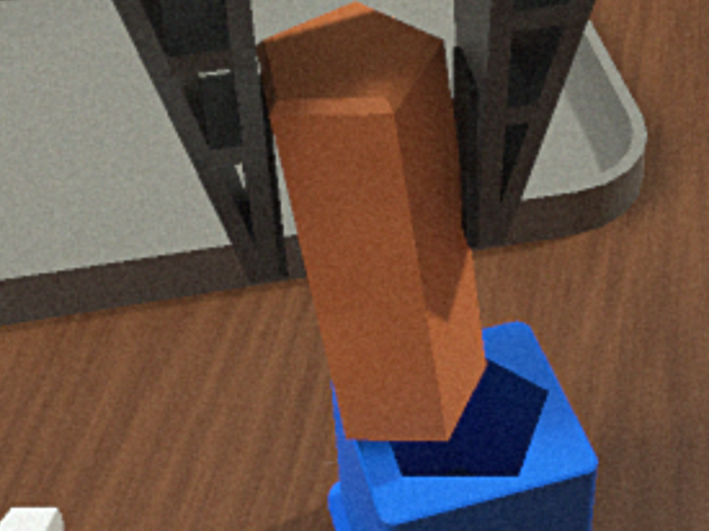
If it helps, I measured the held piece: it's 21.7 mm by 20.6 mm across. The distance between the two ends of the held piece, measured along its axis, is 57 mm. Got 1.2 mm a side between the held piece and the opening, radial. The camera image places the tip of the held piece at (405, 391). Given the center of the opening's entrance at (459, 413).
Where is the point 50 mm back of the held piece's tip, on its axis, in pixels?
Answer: (352, 105)
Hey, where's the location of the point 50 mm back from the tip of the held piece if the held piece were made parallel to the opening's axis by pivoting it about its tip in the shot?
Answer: (394, 96)
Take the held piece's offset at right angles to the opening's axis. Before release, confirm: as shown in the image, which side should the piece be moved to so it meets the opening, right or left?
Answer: Right
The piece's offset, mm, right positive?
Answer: -7.3 mm
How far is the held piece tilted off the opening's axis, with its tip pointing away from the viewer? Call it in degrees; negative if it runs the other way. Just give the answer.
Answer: 1
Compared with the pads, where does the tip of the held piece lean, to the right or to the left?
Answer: Right
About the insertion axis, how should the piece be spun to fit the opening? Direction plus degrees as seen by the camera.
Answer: CCW 5°
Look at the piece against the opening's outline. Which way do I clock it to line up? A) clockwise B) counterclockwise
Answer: B
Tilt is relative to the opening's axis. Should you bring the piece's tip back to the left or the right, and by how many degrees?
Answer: The left, 6°
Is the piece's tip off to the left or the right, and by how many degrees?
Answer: The right, 6°
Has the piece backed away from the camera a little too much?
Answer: Yes
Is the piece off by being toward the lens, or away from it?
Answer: Away from the lens, 2.5 mm.
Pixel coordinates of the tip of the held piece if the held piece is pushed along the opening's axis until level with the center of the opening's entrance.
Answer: (405, 400)
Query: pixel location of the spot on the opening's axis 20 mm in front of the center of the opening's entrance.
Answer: (459, 309)
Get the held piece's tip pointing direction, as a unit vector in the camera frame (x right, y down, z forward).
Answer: [0.12, 0.76, 0.64]
